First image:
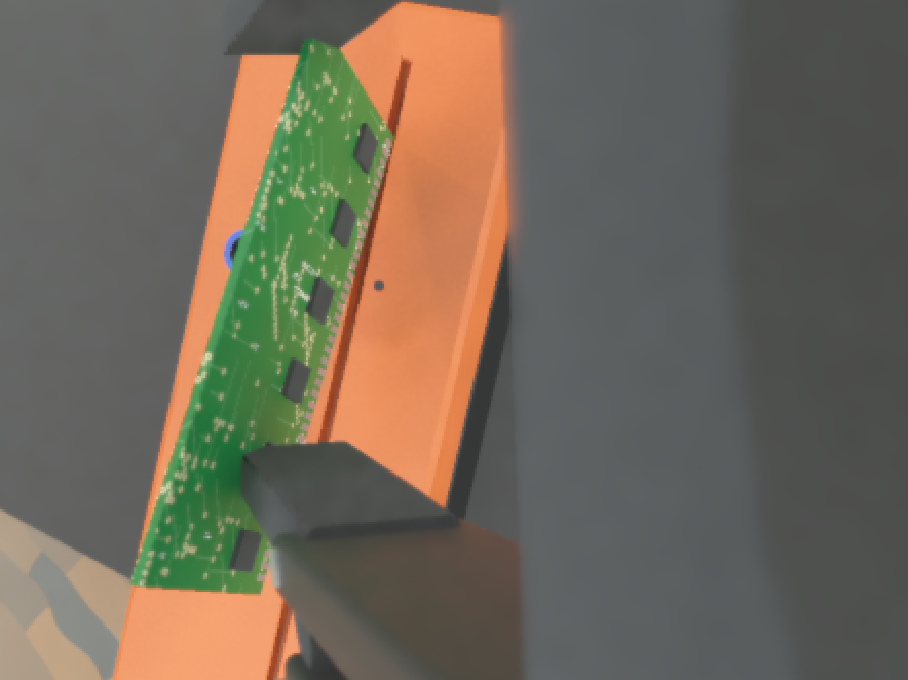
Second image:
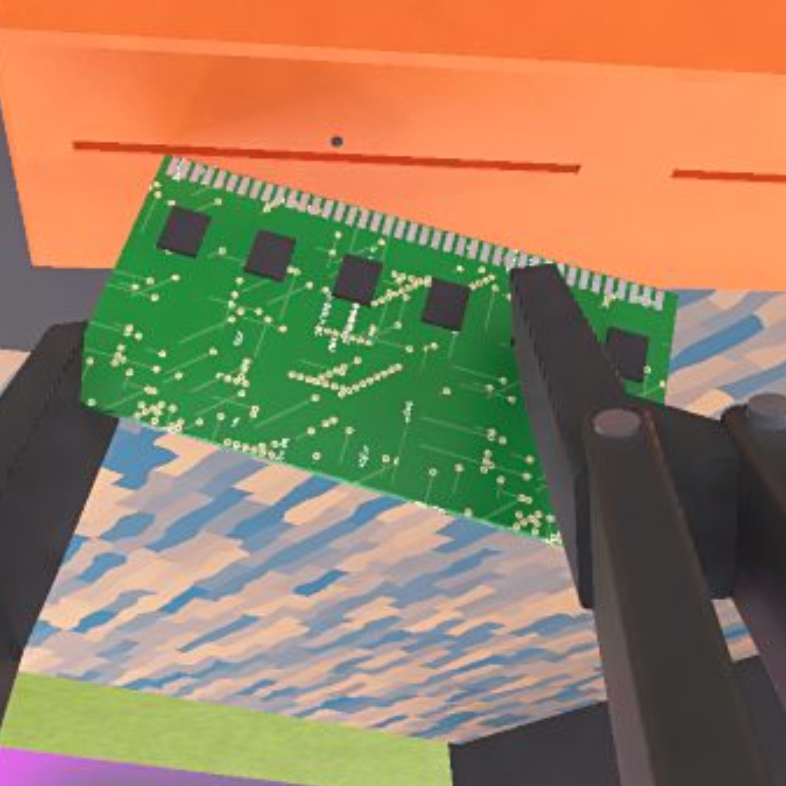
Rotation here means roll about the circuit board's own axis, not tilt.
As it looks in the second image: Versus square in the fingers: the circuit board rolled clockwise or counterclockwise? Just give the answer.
Clockwise

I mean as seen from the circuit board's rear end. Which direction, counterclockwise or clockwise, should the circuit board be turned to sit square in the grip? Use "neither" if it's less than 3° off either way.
Counterclockwise
